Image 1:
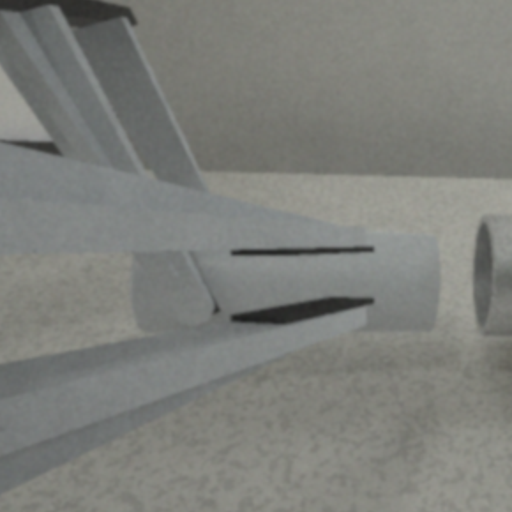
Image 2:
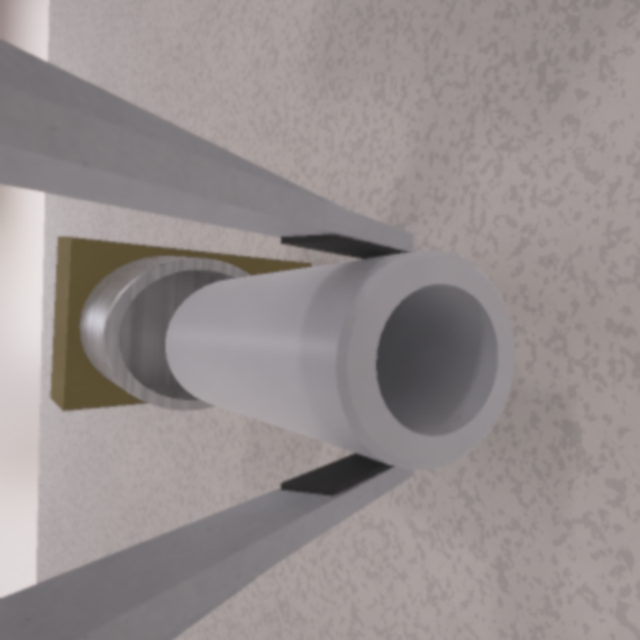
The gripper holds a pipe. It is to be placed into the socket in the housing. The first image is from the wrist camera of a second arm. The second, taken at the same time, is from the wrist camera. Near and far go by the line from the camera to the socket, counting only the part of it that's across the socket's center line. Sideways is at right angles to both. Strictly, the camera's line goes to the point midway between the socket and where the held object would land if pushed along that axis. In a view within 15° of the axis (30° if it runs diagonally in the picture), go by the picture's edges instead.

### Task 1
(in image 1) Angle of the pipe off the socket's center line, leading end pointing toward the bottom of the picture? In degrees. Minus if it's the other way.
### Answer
1
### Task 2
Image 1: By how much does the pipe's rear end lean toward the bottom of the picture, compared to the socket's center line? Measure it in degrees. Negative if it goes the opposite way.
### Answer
-1
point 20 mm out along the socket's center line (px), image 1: [427, 273]
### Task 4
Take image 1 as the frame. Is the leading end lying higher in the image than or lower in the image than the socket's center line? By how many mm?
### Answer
3.4 mm lower
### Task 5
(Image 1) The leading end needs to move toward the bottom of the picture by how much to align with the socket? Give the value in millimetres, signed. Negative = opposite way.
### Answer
-3.4
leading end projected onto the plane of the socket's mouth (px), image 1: [481, 283]
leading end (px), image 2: [242, 342]
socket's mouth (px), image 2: [201, 335]
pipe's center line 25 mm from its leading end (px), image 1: [359, 281]
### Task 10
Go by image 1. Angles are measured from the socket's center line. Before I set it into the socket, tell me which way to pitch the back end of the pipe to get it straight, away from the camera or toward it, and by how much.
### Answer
Away from the camera by 7°
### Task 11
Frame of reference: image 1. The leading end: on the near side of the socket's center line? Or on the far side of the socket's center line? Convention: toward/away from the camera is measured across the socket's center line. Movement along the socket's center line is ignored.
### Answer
far side
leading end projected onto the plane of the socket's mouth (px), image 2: [215, 334]
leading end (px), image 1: [430, 282]
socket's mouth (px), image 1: [482, 274]
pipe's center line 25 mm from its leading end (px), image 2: [280, 346]
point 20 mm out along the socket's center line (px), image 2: [229, 344]
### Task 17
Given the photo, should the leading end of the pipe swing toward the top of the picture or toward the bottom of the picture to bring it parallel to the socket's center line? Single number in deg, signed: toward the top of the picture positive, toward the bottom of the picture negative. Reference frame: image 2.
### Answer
4
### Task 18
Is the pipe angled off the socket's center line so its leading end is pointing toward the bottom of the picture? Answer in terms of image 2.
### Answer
yes
